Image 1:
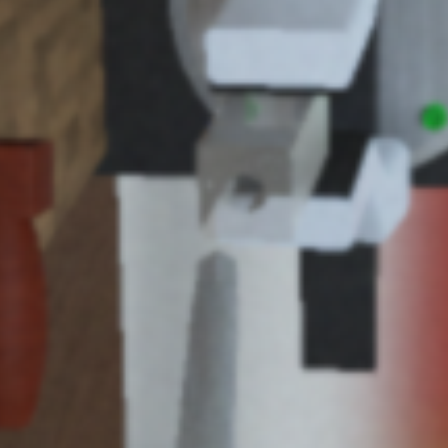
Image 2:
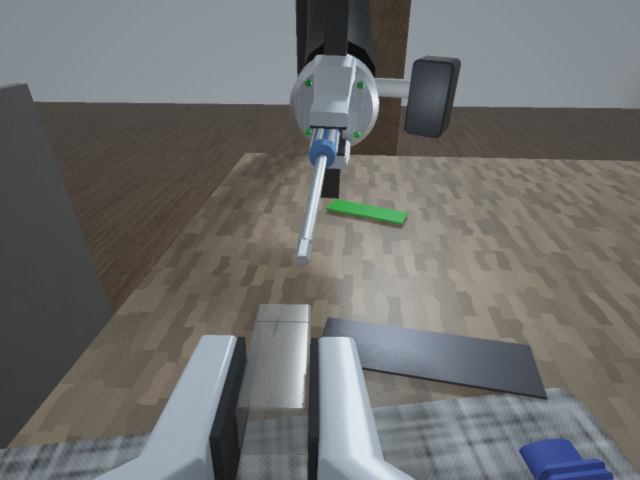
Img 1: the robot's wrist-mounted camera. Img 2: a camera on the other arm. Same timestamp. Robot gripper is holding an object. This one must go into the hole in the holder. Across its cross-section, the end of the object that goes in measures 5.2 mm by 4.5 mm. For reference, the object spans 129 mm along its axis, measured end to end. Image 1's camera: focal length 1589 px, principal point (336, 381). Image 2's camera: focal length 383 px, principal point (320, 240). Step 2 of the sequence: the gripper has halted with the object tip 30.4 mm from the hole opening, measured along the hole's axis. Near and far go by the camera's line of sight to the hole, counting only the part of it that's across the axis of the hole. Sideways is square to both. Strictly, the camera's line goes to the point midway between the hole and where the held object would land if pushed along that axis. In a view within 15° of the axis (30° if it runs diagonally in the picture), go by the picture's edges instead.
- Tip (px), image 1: (218, 269)
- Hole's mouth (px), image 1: (245, 193)
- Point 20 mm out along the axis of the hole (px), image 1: (214, 257)
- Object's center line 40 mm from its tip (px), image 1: (207, 421)
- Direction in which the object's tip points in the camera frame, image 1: [-0.04, -0.41, 0.91]
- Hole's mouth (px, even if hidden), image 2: (285, 324)
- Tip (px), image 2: (301, 261)
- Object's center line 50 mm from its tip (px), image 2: (315, 191)
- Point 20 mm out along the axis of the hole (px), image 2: (290, 284)
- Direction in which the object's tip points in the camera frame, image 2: [-0.08, 0.58, -0.81]
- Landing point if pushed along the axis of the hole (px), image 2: (297, 315)
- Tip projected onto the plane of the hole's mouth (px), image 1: (264, 171)

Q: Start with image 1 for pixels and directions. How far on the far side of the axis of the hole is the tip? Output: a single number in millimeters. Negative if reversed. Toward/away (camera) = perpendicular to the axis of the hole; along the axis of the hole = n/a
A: -4

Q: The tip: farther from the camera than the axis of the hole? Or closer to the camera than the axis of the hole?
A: Closer

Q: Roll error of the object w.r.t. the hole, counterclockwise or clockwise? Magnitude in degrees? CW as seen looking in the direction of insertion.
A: 0 degrees

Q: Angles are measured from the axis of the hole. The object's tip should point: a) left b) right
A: b

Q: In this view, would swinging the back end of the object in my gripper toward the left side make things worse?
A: No

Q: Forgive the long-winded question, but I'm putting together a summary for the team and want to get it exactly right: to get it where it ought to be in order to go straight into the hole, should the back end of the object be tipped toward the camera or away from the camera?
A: Away

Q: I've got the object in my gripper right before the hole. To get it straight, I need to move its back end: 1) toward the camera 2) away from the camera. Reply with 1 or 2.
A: 2

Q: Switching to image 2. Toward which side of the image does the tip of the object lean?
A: Left

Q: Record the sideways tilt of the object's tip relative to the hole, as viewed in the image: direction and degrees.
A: Left, 4°
